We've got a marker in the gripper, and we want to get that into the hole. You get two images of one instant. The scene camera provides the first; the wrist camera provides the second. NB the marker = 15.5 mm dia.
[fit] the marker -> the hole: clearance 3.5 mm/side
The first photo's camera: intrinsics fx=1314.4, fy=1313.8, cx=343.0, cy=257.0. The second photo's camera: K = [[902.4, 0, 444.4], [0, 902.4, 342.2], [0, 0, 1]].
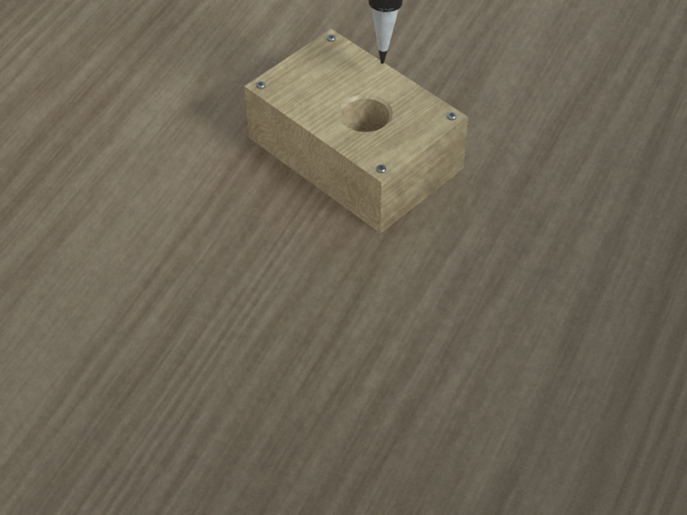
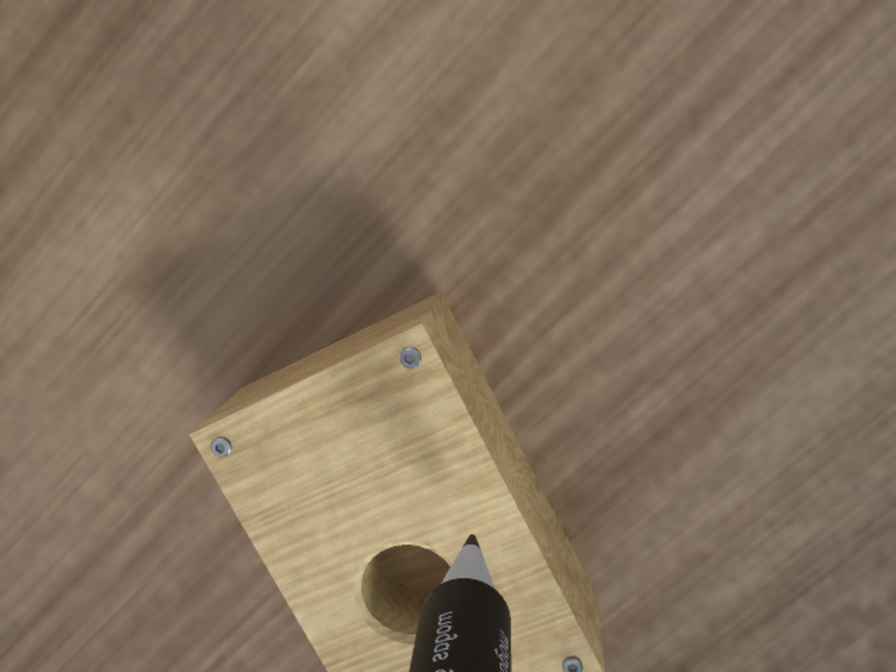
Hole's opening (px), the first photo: (365, 112)
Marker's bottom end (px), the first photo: (382, 63)
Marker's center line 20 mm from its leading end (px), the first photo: (384, 28)
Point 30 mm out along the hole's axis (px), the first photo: (365, 64)
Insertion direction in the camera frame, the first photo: [0.01, 0.64, 0.76]
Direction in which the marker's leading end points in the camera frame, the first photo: [-0.02, 0.69, 0.72]
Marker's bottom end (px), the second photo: (472, 537)
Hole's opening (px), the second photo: (408, 593)
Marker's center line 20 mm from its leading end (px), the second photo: (468, 581)
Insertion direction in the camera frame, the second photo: [0.11, -0.24, 0.96]
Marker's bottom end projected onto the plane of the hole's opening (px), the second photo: (476, 516)
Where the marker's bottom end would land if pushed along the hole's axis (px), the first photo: (381, 79)
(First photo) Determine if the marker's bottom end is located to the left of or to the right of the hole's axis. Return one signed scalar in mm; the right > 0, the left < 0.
8
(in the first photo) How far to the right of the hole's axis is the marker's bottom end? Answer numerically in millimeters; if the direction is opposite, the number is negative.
8
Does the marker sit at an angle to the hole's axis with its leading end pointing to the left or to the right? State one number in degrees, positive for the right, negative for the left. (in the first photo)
-1
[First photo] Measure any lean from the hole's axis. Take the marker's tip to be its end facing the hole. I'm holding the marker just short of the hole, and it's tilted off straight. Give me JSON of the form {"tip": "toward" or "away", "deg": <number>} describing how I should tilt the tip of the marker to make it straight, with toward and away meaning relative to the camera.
{"tip": "away", "deg": 4}
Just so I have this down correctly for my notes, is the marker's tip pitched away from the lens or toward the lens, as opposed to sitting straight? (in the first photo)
Toward
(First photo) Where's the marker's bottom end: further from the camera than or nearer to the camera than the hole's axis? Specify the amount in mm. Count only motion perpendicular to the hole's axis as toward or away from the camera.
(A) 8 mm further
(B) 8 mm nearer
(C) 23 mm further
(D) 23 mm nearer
C
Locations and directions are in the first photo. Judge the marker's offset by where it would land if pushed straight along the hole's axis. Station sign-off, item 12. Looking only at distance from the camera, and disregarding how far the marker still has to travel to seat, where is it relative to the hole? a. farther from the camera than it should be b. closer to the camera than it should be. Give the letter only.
a
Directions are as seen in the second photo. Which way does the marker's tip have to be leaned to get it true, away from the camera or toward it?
Toward
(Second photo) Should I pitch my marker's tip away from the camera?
No.
